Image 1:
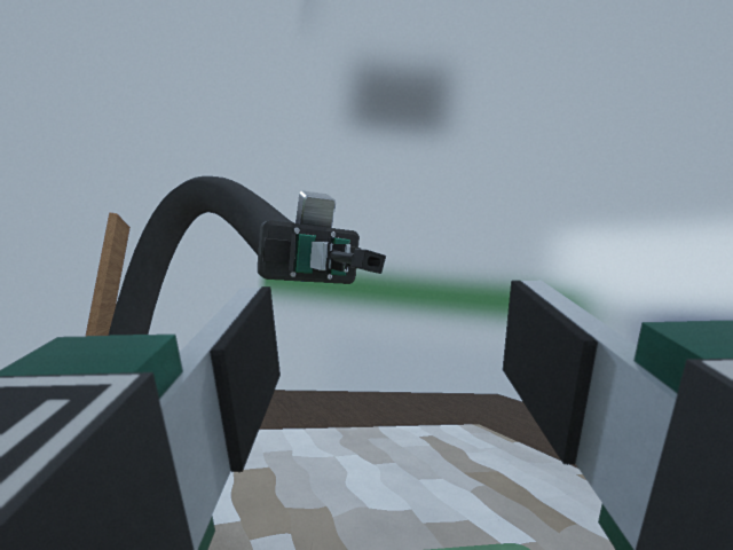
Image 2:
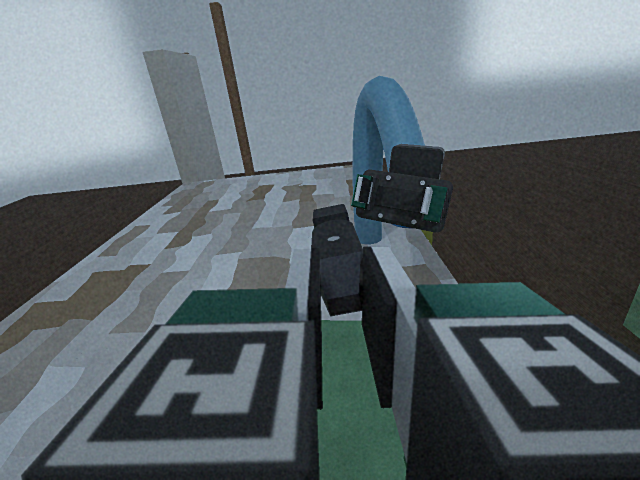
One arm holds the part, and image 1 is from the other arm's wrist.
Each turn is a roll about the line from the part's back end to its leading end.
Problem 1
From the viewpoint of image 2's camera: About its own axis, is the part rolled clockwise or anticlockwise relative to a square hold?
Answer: anticlockwise

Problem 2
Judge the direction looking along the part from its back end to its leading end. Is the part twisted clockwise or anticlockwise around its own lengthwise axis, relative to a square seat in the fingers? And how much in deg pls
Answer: 10 degrees anticlockwise

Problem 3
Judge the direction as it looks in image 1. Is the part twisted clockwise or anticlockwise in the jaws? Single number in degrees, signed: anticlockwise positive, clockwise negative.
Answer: -10

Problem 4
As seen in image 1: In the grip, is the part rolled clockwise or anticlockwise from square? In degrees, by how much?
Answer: 10 degrees clockwise
